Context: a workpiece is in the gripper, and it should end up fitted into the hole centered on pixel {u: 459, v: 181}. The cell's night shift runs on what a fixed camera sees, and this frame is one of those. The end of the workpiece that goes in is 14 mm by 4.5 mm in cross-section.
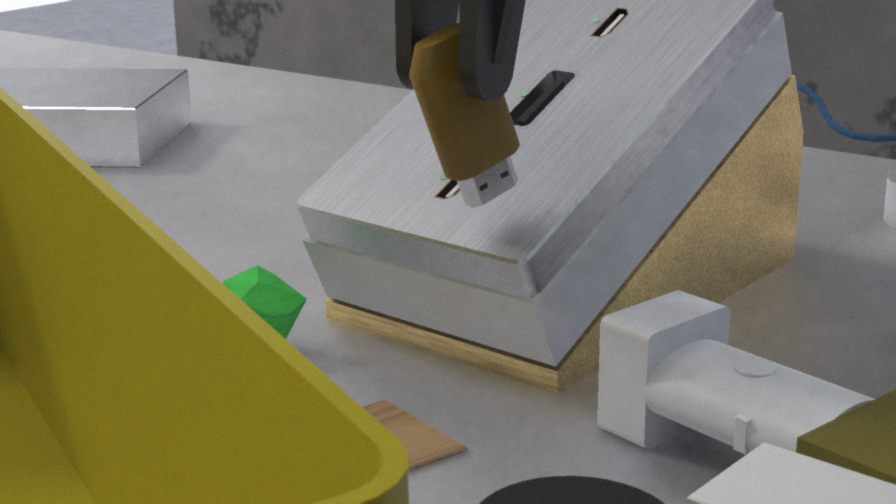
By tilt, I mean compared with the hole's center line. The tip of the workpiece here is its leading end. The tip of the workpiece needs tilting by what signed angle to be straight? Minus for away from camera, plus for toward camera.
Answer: -9°
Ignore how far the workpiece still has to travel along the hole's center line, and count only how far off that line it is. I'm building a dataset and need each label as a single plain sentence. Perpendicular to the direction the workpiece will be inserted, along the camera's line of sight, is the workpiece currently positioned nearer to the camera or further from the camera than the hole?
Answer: It is positioned nearer to the camera.
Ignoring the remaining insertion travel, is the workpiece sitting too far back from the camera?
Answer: No.
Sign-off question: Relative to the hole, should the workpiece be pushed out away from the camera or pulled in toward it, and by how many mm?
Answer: Out away from the camera, 20.5 mm
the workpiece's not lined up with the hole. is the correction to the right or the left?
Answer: to the left
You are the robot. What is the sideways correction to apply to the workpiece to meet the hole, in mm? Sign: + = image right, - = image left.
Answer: -7.1 mm
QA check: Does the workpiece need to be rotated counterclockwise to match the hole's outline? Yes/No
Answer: Yes
